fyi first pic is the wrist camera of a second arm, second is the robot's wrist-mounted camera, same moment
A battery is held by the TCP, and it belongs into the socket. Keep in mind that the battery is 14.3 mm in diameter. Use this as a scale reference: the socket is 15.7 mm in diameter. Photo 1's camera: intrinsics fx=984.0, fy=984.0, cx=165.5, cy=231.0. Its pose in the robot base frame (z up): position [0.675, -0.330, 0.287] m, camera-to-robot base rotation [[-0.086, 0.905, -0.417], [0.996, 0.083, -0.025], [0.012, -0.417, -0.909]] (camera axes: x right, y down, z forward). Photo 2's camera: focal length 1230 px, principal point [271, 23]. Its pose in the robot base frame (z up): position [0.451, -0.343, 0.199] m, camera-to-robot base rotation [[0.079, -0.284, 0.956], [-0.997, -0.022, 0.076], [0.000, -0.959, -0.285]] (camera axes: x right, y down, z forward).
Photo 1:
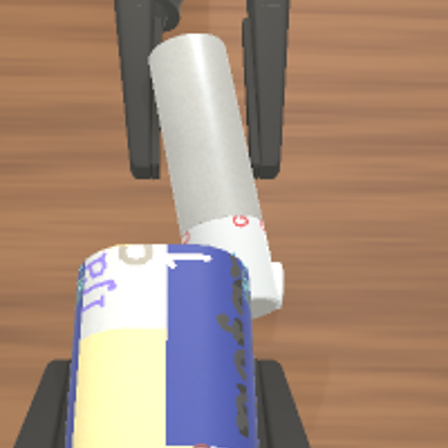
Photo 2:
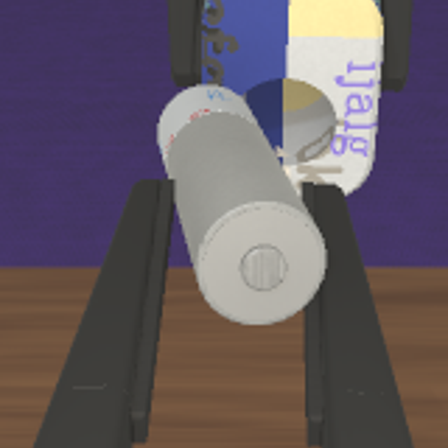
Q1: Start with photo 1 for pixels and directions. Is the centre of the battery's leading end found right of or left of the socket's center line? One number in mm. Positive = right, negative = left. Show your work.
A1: Tip at [238, 312], socket at [169, 326]
Gap along the axis ≈ 2.6 mm
Pushed straight in, it lands at [239, 326]
Its miss has a component of 69.7 px right
Scale that way ≈ 6.06 px/mm
Offset = 69.7 / 6.06 = 11.5 mm
Answer: 11.5
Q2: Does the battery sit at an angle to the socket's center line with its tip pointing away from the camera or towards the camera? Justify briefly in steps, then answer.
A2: Tip at [238, 312]
50 mm back along its center line: [186, 53]
If it were straight, that would be at [229, 99]
The difference has a component of 58.4 px towards the camera
At about 3.85 px/mm, that's 58.4 / 3.85 = 15.2 mm
Its back end leans asin(15.2 / 50) = 18° that way, so its tip points away from the camera
Answer: Away
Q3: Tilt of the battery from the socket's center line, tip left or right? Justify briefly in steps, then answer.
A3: Tip at [238, 312]
50 mm back along its center line: [186, 53]
If it were straight, that would be at [229, 99]
The difference has a component of 42.2 px left
At about 5.25 px/mm, that's 42.2 / 5.25 = 8.0 mm
Its back end leans asin(8.0 / 50) = 9° that way, so its tip points right
Answer: Right
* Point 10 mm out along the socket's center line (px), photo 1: [169, 276]
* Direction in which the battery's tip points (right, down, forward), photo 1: [0.17, 0.93, -0.34]
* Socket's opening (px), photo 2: [284, 123]
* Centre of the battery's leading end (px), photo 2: [206, 131]
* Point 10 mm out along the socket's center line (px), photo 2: [284, 162]
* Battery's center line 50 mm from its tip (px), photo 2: [262, 265]
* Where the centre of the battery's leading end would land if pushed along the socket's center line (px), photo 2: [206, 121]
